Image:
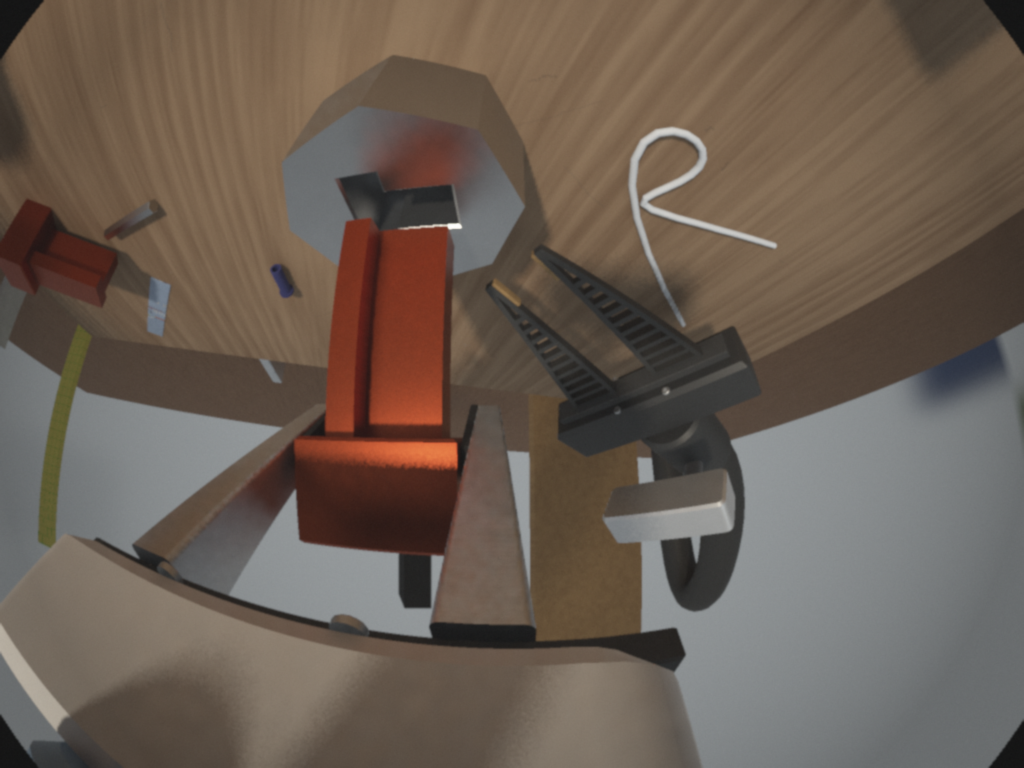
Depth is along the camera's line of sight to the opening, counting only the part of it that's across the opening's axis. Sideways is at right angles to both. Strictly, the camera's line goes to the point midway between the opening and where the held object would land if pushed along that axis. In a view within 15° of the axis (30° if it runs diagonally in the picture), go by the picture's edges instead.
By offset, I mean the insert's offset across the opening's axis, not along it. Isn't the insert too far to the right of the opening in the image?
Yes

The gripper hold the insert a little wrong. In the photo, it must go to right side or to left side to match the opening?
Left side

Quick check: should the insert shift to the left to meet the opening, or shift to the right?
It should shift to the left.

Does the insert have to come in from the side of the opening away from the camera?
Yes

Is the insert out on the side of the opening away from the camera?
Yes

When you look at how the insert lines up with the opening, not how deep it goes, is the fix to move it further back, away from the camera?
No

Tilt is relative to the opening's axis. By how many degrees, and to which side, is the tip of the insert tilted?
5° to the left

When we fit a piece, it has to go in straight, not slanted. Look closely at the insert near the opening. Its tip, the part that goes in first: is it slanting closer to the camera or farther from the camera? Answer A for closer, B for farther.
A

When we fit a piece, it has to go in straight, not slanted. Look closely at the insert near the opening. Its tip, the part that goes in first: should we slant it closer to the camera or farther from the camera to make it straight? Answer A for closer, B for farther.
B

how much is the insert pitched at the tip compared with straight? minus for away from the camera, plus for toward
+11°
